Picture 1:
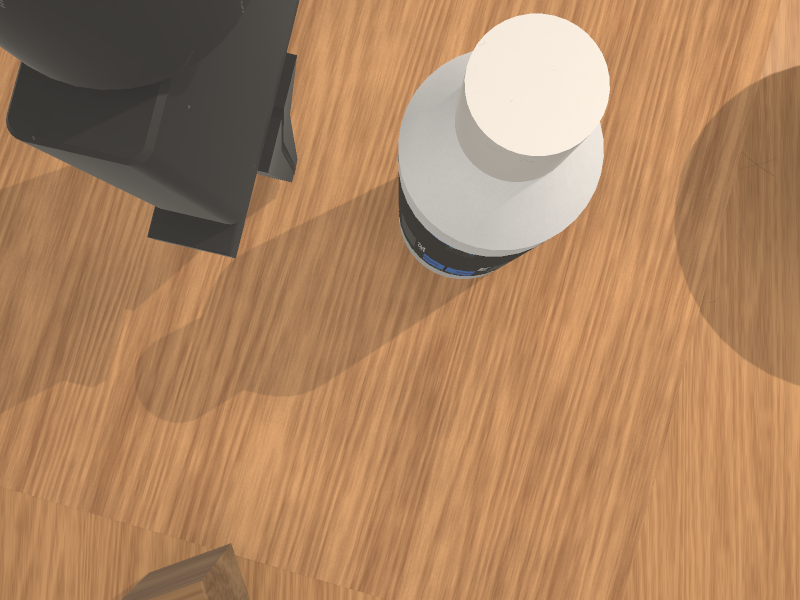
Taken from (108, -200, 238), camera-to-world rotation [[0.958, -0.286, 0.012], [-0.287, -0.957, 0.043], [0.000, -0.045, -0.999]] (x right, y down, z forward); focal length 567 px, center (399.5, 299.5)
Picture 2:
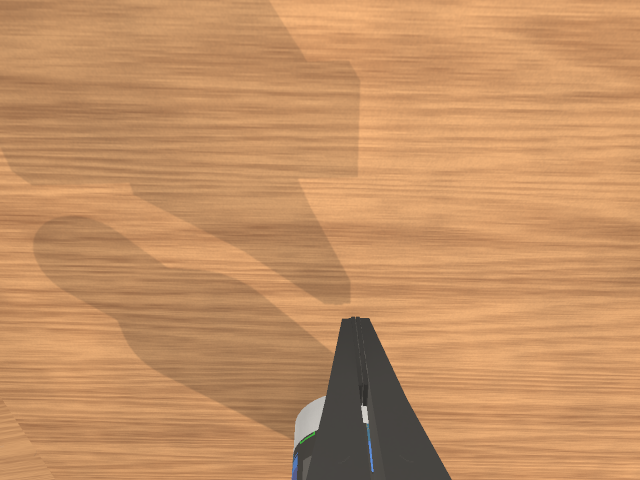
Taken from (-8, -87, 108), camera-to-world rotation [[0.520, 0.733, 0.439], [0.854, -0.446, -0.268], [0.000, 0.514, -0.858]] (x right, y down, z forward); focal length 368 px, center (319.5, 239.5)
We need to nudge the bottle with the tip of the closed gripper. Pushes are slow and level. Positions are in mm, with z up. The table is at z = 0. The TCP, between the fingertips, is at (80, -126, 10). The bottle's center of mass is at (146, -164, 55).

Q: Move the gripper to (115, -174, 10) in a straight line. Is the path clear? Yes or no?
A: No
